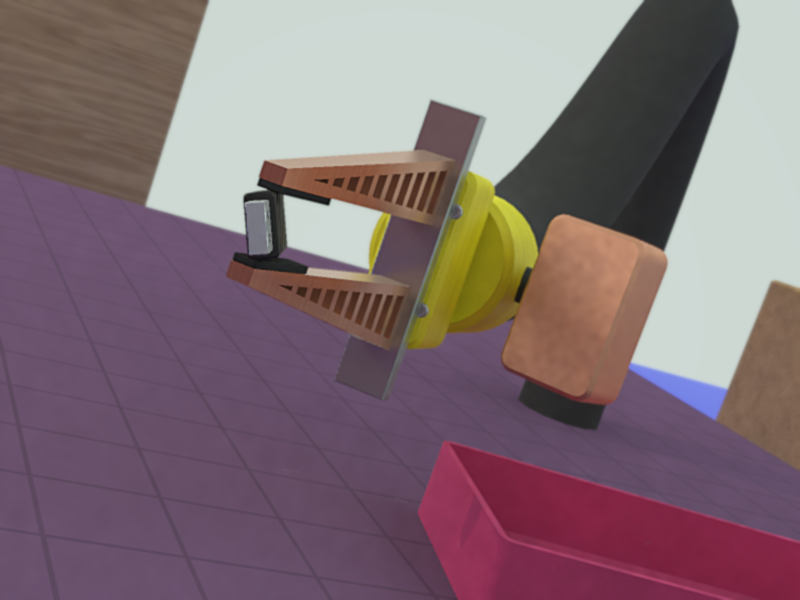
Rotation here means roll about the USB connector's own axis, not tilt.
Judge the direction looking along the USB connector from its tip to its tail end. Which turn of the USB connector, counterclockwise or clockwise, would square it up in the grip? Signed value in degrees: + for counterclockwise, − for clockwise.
-23
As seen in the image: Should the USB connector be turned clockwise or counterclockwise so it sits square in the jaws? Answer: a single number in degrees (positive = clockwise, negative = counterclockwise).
23
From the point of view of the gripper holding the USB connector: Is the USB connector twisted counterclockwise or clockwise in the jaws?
Clockwise
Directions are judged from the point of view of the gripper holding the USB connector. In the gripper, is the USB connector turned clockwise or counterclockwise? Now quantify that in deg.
Clockwise, 23 degrees
